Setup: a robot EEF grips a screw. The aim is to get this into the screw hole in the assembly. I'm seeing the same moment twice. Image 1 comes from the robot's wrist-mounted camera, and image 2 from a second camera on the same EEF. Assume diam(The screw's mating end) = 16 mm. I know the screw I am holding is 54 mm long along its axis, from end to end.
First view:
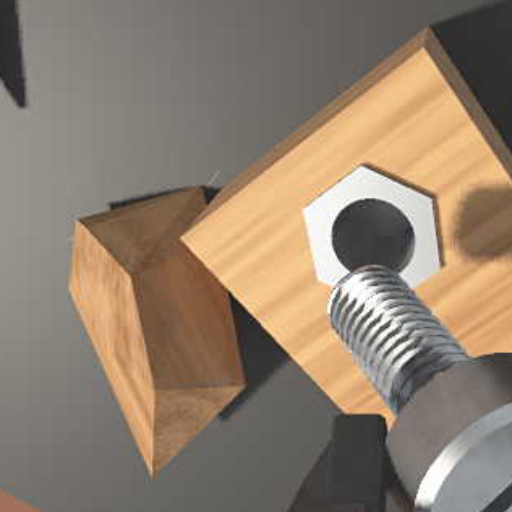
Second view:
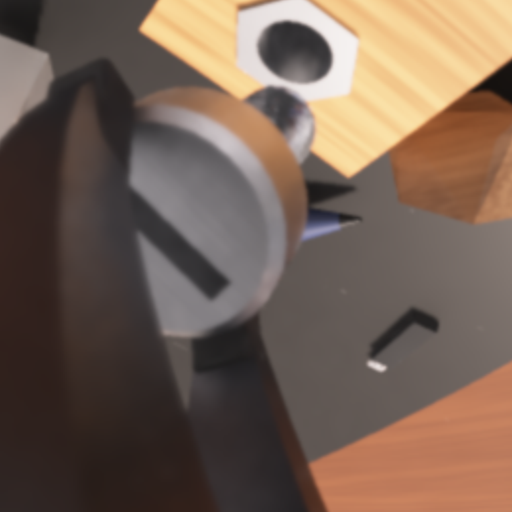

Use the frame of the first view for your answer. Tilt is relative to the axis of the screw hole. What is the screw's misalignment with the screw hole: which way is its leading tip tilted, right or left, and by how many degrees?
Left, 29 degrees

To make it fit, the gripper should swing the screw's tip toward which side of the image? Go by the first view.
Right

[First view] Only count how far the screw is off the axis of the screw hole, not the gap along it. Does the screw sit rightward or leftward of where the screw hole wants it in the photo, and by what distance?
Rightward, 1 mm

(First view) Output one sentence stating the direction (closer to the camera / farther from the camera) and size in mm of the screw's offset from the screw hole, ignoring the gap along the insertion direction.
The screw is 3 mm farther from the camera.

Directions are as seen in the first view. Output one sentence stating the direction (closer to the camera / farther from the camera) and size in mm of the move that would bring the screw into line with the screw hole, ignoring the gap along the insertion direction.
Move it 3 mm closer to the camera.
